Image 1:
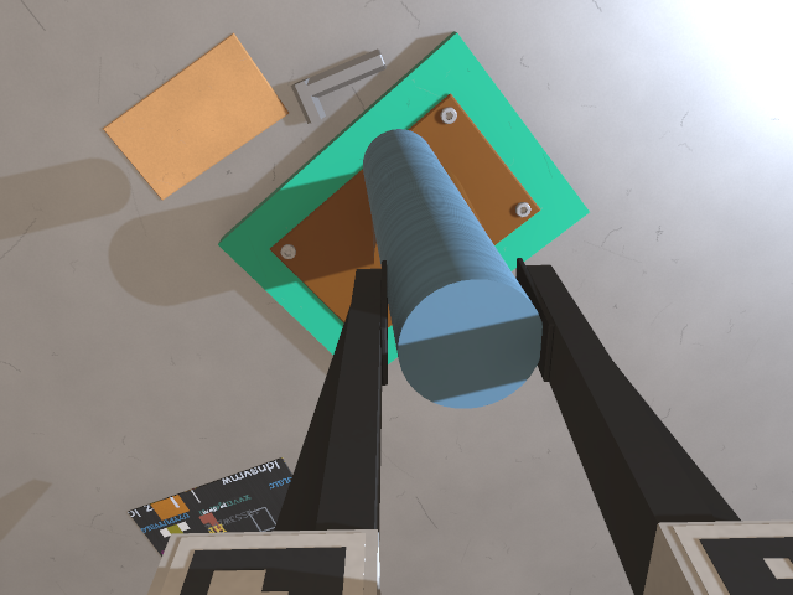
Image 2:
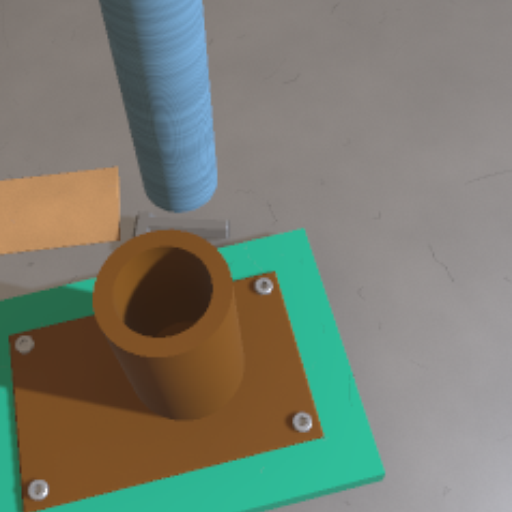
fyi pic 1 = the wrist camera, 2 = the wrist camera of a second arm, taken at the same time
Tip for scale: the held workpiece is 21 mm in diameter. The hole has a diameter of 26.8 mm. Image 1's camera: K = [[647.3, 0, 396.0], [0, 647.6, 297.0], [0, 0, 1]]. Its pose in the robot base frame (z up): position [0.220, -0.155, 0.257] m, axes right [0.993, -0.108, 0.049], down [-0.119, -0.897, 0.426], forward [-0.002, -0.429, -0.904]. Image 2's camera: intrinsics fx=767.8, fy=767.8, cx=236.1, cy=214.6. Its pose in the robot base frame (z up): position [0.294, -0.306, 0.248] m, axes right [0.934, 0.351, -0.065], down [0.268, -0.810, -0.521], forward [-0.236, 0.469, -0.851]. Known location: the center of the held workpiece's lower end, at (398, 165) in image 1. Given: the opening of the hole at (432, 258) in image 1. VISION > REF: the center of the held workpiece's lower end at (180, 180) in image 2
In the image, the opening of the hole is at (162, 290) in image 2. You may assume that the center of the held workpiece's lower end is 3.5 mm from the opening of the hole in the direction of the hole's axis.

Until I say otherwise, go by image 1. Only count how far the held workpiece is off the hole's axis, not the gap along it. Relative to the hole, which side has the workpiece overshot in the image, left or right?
Left
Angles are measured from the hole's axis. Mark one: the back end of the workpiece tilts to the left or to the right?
right
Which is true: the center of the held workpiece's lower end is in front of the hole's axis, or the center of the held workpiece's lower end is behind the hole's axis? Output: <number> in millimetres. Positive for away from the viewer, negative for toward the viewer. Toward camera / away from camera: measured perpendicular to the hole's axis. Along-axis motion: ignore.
-33
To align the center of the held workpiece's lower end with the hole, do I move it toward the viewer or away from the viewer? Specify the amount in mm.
away, 33 mm
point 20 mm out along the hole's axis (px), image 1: (439, 283)
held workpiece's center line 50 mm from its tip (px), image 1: (419, 218)
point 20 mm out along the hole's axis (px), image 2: (150, 254)
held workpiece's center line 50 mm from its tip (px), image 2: (161, 60)
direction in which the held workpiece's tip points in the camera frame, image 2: [0.03, 0.51, 0.86]
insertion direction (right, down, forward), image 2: [0.07, 0.52, 0.85]
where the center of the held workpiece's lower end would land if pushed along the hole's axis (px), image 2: (182, 187)
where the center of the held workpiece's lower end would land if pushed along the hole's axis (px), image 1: (398, 162)
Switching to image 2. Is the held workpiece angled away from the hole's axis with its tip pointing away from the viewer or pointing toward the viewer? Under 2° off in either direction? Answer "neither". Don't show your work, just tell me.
neither
